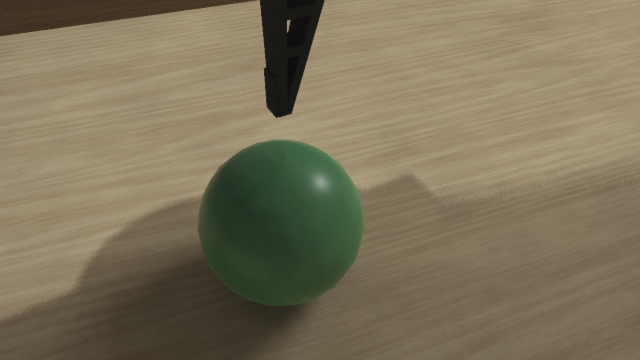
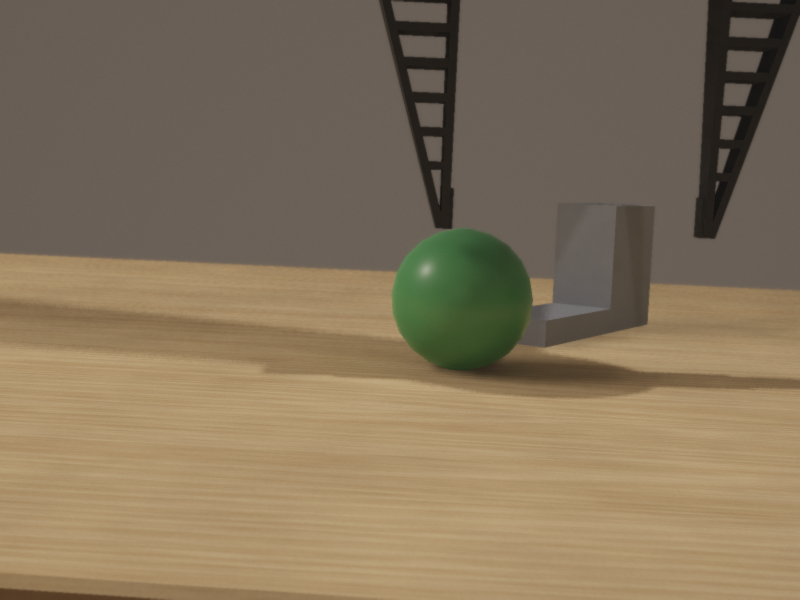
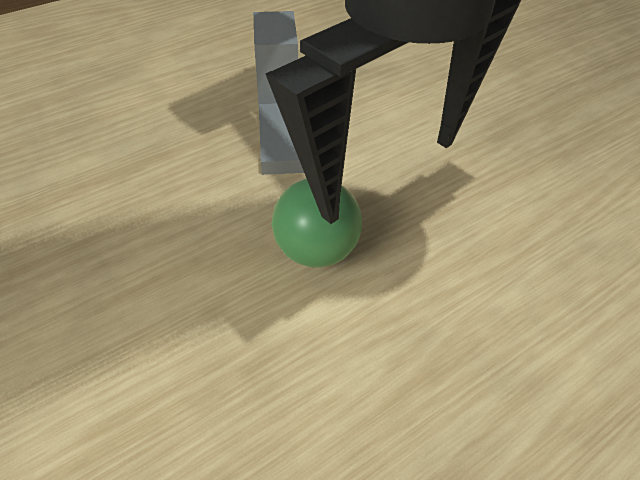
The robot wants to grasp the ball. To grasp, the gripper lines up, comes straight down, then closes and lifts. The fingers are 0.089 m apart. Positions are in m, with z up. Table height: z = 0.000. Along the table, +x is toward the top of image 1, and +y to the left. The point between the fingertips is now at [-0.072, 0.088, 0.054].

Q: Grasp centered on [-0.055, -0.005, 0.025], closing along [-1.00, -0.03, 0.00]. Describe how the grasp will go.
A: The fingers miss it, and close on air.
